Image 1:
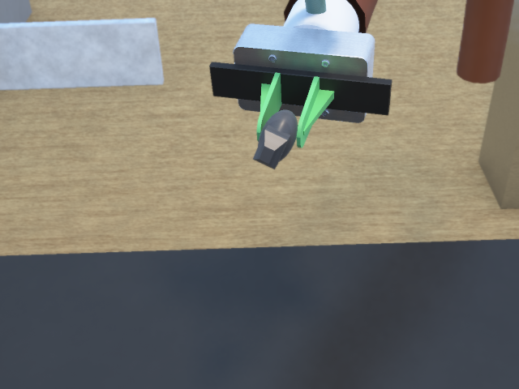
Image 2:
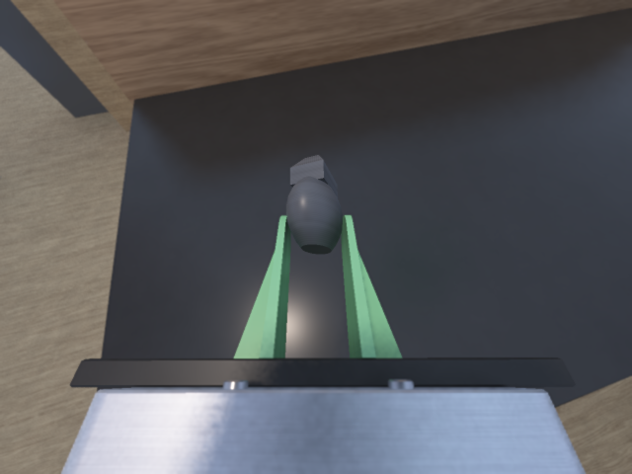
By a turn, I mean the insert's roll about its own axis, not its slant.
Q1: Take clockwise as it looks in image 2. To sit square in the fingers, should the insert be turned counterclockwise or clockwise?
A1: clockwise
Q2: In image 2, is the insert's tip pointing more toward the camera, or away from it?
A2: away
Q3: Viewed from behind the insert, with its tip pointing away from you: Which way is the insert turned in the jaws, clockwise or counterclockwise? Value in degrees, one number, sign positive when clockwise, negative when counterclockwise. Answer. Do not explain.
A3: -20
